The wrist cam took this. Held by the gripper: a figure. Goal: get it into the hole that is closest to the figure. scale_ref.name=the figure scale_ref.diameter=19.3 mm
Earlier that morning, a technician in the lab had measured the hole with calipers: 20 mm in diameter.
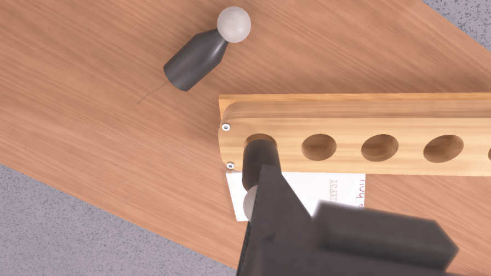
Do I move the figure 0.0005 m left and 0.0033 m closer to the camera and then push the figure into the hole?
No. That move goes the wrong way. Tilt the figure's back end 4° left and 12° farther from the camera, pivoting on its leading end. Shift the figure 0.0005 m left and 0.0033 m farther from the camera. Then guide it straight in.
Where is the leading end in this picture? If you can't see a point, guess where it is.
(260, 154)
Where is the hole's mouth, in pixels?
(260, 147)
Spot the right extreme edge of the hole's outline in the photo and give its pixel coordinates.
(277, 148)
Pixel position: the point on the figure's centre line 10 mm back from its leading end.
(261, 163)
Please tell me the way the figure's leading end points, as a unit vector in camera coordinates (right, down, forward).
[0.02, -0.42, 0.91]
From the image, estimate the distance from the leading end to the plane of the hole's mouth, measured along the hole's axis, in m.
0.0109
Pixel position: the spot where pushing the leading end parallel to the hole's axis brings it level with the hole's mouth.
(261, 142)
